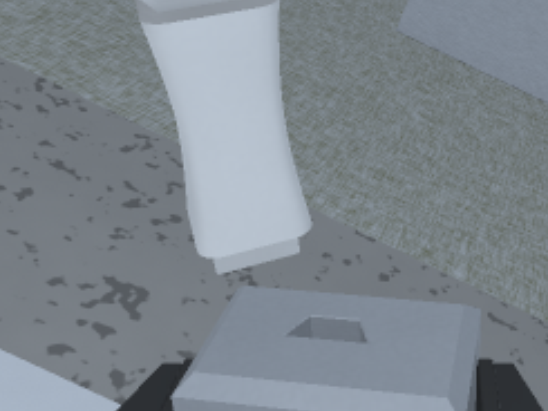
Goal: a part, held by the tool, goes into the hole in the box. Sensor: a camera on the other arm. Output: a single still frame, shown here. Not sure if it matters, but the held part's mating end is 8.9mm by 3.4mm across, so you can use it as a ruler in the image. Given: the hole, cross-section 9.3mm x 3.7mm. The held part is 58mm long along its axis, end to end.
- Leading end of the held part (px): [256, 254]
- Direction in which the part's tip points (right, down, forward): [0.04, 0.84, 0.53]
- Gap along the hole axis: 9.1 mm
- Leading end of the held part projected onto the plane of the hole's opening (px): [264, 322]
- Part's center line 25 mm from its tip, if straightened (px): [227, 29]
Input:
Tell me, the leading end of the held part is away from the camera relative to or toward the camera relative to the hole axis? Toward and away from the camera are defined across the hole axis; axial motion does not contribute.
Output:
Away
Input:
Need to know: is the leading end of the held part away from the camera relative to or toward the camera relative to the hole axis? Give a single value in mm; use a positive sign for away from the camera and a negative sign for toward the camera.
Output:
2.5
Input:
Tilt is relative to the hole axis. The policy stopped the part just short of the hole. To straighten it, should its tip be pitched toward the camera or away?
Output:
Its tip should be pitched toward the camera.
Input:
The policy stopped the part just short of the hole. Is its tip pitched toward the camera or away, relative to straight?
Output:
Its tip is pitched away from the camera.
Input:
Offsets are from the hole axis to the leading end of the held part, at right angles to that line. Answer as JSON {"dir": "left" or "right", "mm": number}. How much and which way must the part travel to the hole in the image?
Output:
{"dir": "right", "mm": 7.1}
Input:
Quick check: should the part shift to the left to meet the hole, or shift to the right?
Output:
It should shift to the right.
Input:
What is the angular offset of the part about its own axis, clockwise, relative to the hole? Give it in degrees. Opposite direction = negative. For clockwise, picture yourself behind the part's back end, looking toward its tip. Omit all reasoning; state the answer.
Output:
-30.2
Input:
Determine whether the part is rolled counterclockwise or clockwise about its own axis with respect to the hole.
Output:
Counterclockwise
